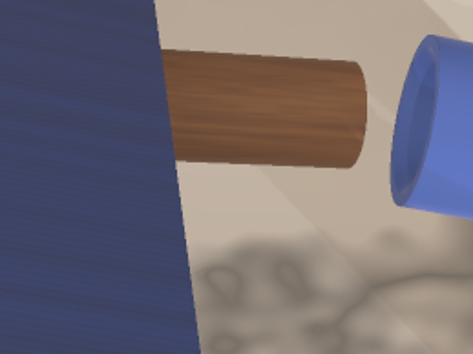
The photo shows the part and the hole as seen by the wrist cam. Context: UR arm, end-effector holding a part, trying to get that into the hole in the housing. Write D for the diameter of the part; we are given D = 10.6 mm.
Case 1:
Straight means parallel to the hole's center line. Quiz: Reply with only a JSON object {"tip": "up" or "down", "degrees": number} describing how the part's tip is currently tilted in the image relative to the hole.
{"tip": "up", "degrees": 7}
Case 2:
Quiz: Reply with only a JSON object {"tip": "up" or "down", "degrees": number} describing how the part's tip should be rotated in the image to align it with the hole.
{"tip": "down", "degrees": 7}
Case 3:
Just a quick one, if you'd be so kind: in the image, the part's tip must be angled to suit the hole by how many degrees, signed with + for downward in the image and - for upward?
+7°
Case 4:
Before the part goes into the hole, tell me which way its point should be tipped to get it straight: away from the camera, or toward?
Toward
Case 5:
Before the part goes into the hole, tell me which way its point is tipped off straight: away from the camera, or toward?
Away
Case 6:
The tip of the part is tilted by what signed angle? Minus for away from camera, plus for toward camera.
-8°
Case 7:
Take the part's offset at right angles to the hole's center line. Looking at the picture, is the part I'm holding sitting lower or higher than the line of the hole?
lower
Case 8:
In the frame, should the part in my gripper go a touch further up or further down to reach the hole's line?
up
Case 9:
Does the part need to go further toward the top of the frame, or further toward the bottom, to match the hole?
Further toward the top
